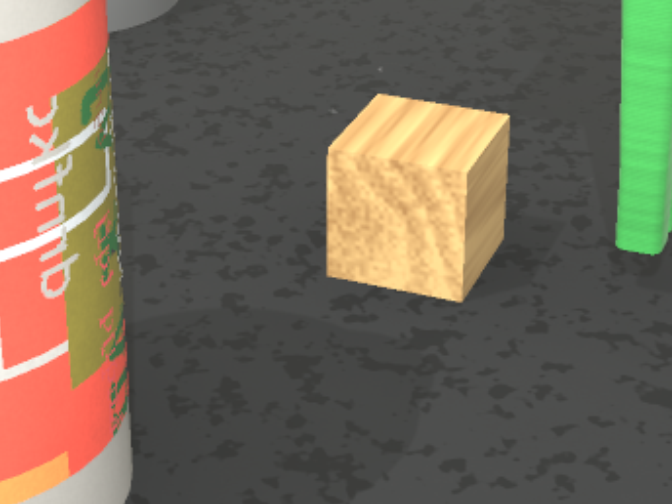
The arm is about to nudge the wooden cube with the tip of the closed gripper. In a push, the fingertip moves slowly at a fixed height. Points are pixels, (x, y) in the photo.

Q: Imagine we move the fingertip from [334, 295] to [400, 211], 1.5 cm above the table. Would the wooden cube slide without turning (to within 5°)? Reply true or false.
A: true
